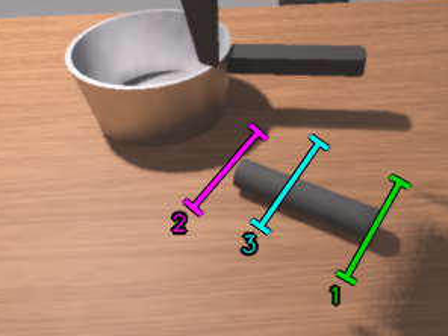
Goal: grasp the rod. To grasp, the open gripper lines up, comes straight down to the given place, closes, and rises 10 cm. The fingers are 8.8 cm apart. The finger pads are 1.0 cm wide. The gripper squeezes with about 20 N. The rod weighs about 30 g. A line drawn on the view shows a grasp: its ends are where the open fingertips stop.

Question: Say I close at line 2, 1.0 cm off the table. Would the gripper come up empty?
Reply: Yes
